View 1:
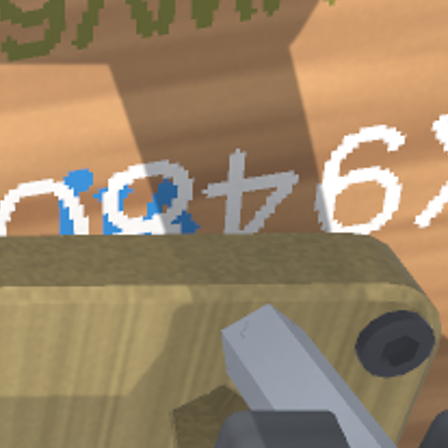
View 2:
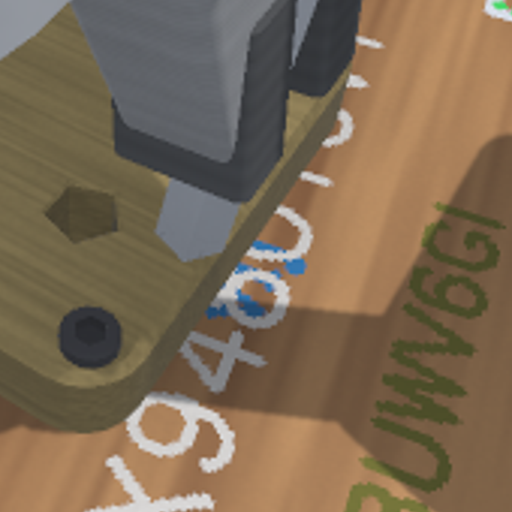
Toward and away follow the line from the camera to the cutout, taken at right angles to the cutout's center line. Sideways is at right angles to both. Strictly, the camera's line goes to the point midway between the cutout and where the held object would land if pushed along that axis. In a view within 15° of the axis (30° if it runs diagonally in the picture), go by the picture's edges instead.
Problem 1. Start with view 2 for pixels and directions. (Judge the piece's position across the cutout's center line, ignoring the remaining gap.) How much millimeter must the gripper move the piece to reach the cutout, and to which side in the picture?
11.8 mm to the left
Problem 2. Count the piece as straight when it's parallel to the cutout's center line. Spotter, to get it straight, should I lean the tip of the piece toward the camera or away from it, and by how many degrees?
Toward the camera, 3°
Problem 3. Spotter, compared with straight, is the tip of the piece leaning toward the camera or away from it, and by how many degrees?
Away from the camera, 3°
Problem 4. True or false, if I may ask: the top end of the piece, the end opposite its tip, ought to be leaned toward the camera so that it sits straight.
False
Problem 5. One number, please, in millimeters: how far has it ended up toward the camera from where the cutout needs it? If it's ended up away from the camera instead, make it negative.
+5.5 mm
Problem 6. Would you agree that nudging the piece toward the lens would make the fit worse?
Yes
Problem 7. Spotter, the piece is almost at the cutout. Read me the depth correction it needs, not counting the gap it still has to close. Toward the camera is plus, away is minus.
-5.5 mm
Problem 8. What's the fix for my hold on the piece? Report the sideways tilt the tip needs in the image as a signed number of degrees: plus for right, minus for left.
5°
